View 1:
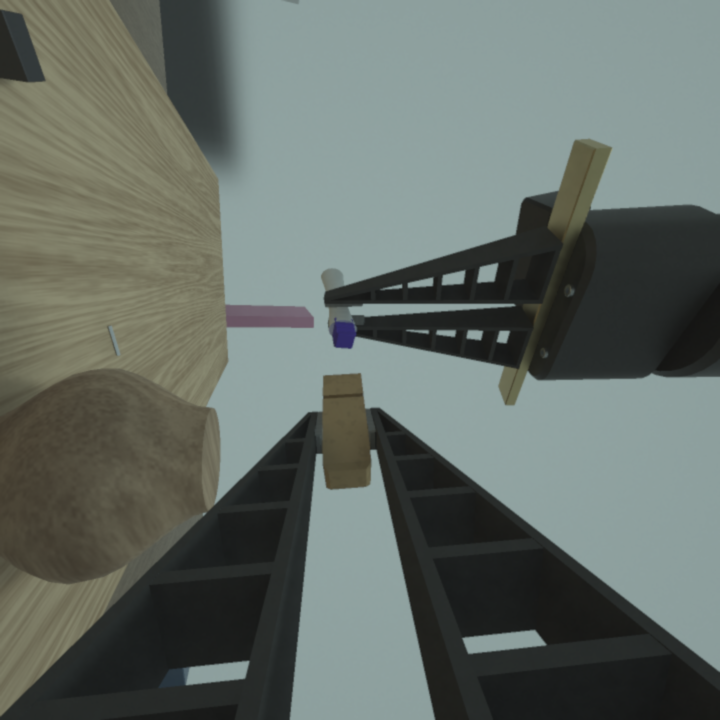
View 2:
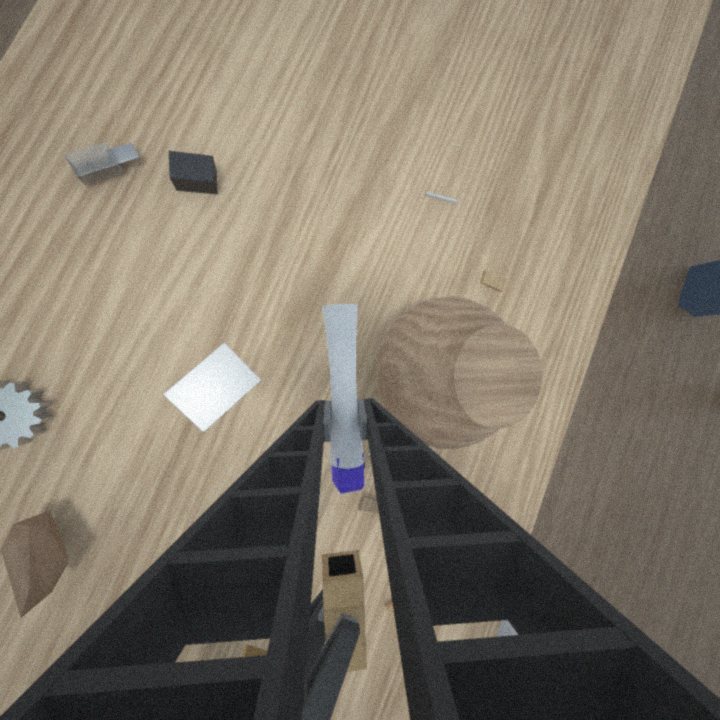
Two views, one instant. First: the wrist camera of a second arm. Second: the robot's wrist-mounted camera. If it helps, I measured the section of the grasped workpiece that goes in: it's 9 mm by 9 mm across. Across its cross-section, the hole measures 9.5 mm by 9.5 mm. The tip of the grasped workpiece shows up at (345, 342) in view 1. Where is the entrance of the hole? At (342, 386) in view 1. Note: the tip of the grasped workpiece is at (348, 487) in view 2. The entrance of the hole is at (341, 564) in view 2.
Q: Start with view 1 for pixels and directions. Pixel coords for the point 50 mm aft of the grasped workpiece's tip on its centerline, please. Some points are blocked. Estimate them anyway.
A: (334, 286)

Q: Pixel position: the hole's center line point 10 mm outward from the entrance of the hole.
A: (341, 368)

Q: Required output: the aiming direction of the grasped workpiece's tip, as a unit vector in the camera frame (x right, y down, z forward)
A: [0.16, 0.66, -0.73]

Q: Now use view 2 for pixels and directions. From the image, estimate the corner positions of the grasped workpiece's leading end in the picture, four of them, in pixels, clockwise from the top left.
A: (334, 484), (355, 480), (362, 489), (340, 494)

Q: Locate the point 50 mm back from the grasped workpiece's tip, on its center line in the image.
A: (341, 338)

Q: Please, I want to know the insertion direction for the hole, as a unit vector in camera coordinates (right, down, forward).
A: [0.04, 0.99, 0.13]

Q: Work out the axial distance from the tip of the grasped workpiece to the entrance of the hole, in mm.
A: 30.2 mm

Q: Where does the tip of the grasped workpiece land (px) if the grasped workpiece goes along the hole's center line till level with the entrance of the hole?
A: (351, 568)

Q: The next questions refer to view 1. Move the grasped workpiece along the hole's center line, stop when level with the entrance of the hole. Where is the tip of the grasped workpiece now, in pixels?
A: (348, 392)

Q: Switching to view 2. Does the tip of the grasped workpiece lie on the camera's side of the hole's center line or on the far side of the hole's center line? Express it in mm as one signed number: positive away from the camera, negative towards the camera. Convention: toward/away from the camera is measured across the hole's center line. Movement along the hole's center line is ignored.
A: -2.1

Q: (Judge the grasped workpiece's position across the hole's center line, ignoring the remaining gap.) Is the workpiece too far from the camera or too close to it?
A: Too close to the camera, by 2.1 mm.

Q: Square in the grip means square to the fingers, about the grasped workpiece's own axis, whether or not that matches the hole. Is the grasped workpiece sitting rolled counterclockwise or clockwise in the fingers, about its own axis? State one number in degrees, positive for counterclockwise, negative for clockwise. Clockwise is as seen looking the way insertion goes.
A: 17

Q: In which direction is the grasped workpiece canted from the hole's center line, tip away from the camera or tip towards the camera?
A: towards

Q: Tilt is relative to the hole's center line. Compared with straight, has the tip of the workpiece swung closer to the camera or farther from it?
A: closer

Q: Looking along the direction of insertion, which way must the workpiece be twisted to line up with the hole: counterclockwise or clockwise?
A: clockwise

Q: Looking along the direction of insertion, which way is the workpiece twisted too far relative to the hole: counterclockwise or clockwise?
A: counterclockwise
